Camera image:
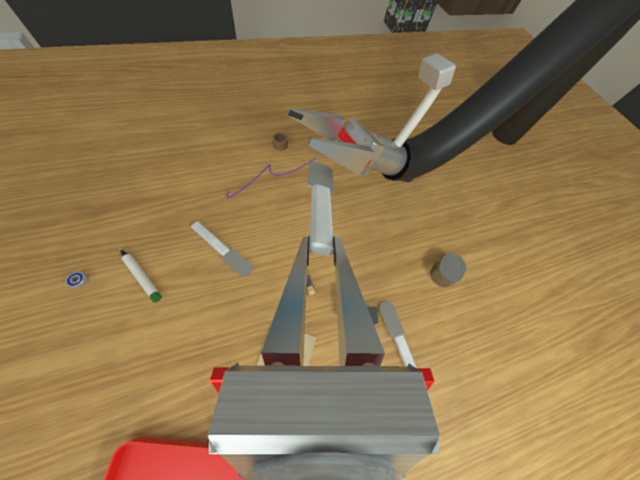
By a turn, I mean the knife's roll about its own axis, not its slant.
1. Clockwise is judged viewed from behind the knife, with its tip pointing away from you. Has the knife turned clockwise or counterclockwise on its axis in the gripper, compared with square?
clockwise
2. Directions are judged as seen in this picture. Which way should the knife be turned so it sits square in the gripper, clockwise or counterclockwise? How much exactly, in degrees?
17.5 deg counterclockwise
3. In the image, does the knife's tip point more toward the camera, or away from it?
away
